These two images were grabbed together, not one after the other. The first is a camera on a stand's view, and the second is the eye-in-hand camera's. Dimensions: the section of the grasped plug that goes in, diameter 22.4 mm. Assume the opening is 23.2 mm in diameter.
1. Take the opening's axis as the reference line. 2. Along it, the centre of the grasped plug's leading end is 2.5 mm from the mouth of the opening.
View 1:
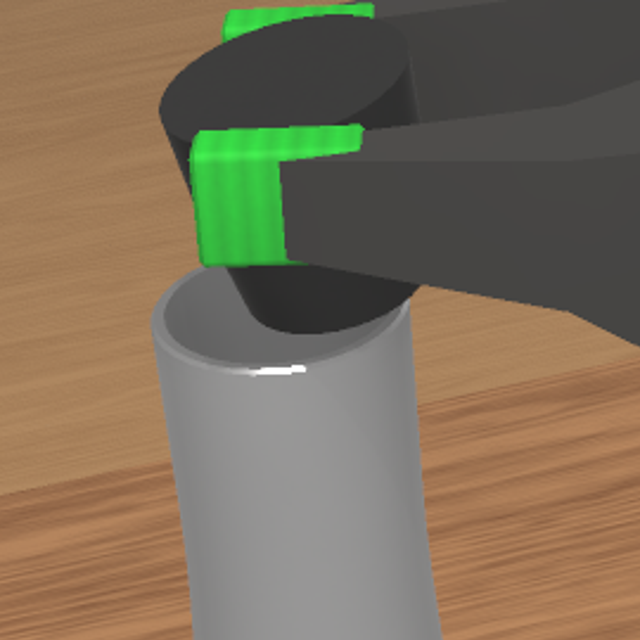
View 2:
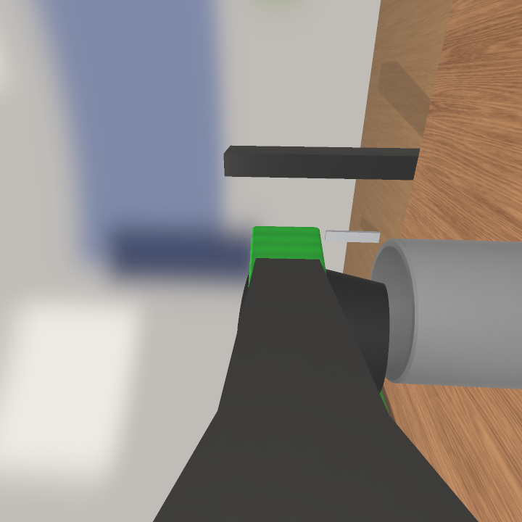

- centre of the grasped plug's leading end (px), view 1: [337, 278]
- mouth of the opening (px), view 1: [278, 303]
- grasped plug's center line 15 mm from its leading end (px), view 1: [301, 146]
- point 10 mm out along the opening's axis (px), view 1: [268, 213]
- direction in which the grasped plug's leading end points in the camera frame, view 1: [0.26, 0.74, 0.62]
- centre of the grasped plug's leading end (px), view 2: [379, 337]
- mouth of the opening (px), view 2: [386, 308]
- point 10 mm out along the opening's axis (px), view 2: [332, 306]
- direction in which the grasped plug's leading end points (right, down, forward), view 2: [0.98, 0.08, -0.20]
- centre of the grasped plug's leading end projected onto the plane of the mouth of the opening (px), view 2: [393, 337]
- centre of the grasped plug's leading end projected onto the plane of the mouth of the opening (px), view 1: [339, 300]

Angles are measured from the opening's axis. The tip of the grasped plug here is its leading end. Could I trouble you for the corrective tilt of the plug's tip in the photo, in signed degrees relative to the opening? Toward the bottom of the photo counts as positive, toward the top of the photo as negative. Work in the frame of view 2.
-4°

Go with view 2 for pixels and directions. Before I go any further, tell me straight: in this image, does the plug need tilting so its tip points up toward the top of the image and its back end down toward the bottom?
Yes

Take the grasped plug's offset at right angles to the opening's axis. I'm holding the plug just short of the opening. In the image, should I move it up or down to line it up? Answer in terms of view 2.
up

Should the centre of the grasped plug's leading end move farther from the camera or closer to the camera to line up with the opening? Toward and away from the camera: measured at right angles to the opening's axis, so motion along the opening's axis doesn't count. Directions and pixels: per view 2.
farther

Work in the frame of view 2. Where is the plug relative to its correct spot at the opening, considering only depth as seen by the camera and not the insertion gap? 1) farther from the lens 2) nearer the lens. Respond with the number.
2

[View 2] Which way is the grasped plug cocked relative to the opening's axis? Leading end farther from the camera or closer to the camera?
closer

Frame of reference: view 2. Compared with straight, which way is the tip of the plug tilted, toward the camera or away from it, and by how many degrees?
Toward the camera, 8°
